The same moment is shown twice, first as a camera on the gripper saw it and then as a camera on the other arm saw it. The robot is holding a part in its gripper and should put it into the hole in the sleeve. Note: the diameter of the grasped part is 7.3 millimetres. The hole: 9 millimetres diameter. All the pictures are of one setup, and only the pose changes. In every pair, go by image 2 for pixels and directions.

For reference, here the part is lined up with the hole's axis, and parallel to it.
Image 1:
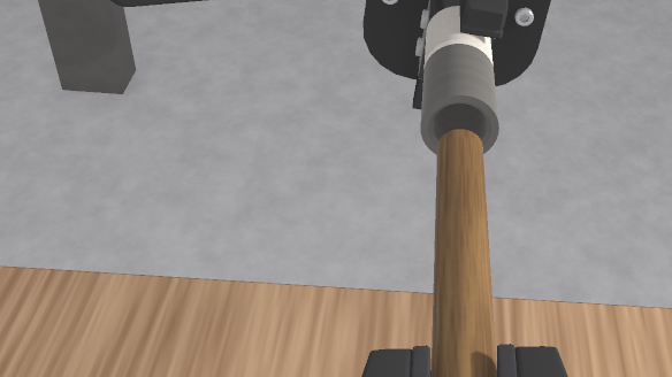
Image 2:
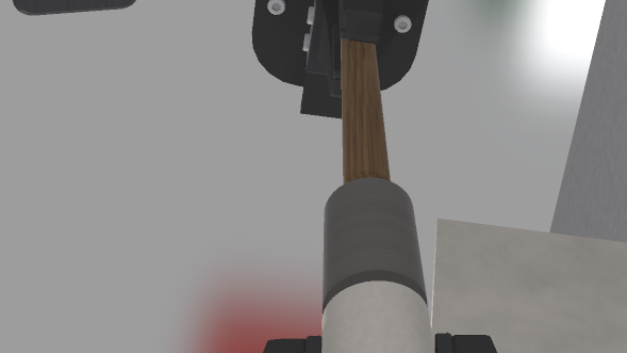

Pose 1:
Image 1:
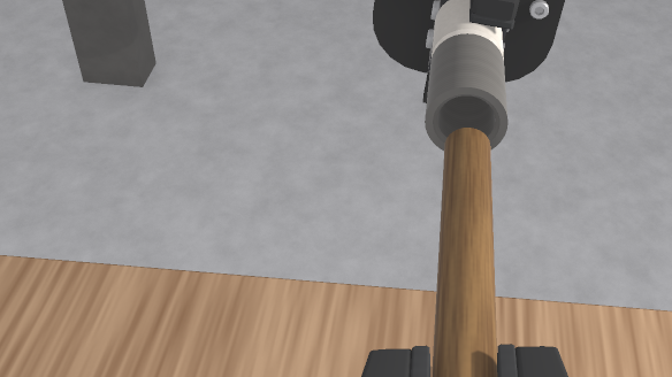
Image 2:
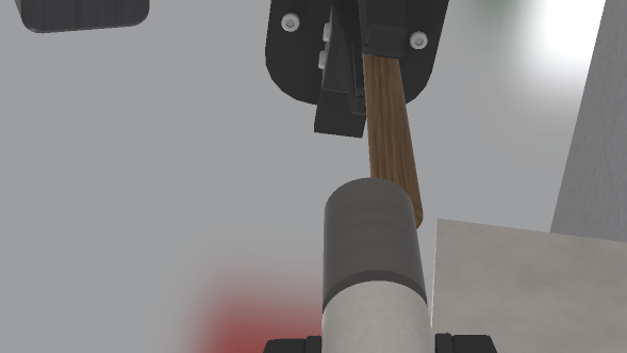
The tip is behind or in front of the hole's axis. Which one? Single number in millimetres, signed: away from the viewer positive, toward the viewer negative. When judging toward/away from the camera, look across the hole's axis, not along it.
1.3
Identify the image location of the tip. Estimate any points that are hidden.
[398, 217]
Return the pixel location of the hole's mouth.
[368, 213]
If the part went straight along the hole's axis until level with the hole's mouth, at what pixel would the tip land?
[398, 217]
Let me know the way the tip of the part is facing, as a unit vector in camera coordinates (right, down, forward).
[0.05, 0.47, -0.88]
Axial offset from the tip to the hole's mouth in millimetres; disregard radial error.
0.2 mm

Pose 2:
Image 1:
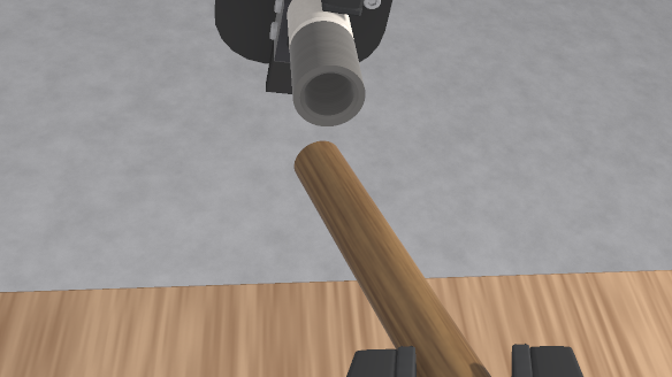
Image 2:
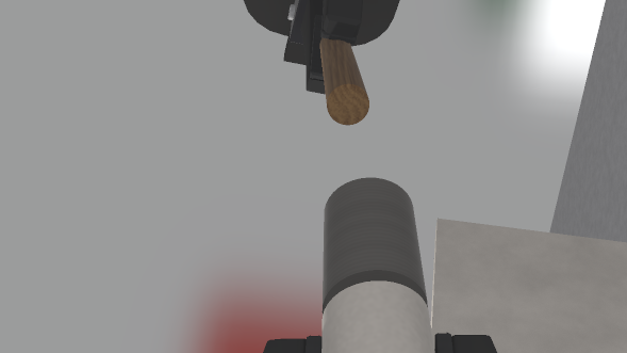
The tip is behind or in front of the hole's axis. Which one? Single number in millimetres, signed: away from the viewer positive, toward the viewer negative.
-4.1
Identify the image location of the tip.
[348, 104]
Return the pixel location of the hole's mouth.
[368, 213]
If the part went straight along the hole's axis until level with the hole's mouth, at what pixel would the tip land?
[351, 191]
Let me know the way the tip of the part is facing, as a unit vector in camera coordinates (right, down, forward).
[0.10, 0.22, -0.97]
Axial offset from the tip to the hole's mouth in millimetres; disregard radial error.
23.6 mm

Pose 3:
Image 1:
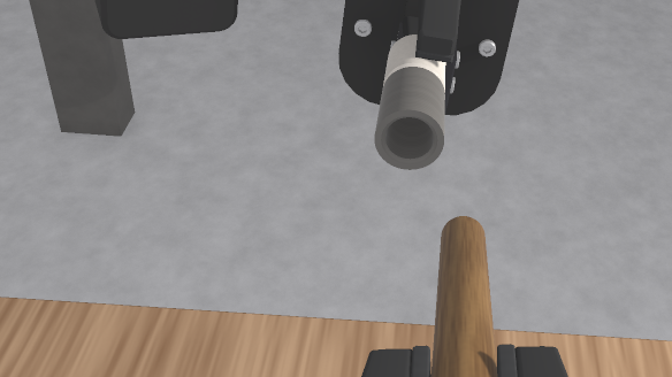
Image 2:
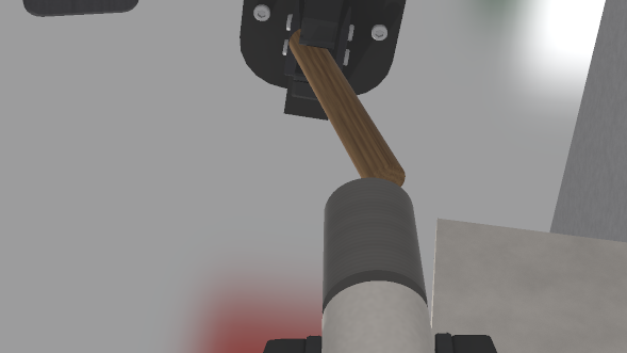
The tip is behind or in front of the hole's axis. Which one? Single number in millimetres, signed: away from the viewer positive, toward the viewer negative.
10.8
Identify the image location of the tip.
[386, 181]
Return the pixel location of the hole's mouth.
[368, 213]
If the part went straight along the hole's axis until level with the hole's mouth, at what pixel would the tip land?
[395, 267]
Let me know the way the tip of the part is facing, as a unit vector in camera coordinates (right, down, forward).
[0.36, 0.50, -0.79]
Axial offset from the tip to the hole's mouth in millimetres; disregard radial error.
21.2 mm

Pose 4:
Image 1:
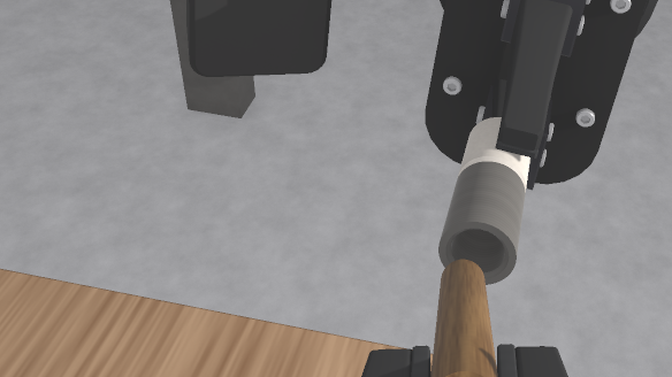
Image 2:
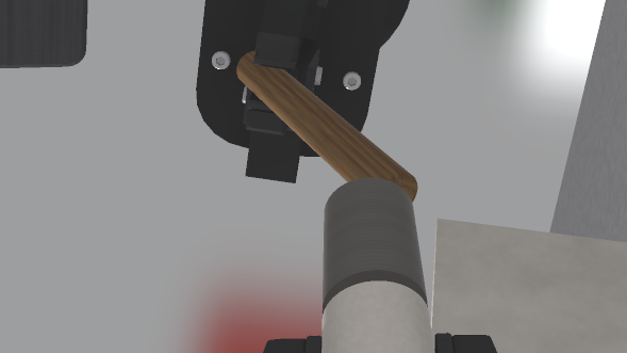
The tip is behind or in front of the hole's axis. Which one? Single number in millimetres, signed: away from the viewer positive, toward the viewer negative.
-1.0
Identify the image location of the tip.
[397, 195]
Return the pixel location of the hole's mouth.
[368, 213]
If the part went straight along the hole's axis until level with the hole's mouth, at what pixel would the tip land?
[398, 205]
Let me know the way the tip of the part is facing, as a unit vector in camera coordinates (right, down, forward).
[0.53, 0.35, -0.77]
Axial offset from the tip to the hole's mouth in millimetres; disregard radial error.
2.4 mm
